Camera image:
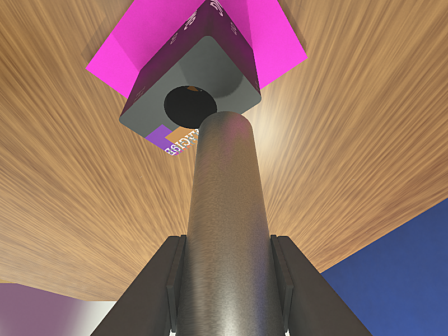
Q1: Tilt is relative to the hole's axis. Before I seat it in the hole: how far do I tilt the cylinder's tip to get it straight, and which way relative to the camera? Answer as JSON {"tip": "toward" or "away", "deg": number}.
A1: {"tip": "toward", "deg": 6}
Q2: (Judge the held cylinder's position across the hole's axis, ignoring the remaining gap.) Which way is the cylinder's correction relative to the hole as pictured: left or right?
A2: Left
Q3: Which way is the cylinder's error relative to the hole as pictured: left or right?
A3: Right
